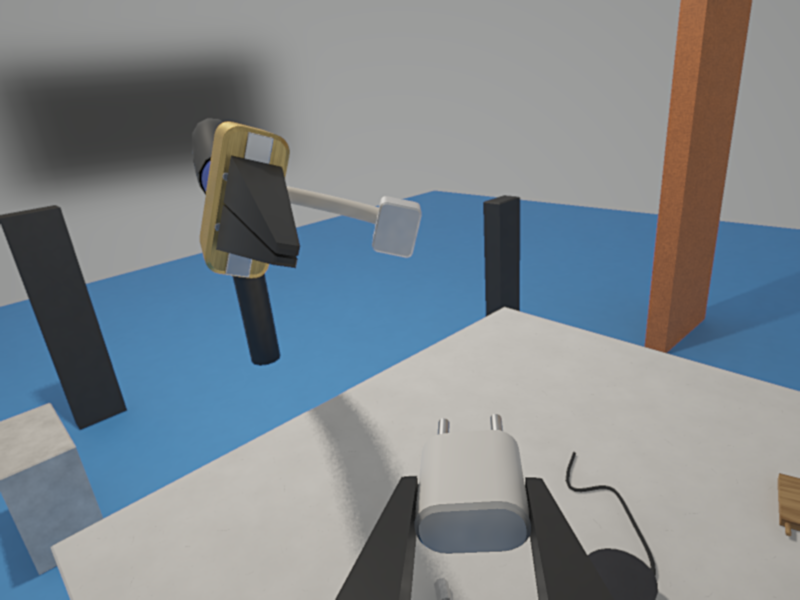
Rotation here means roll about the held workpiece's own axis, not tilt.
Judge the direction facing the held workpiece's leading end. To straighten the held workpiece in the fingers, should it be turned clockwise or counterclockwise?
Counterclockwise
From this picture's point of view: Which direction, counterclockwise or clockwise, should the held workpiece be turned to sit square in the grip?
Clockwise
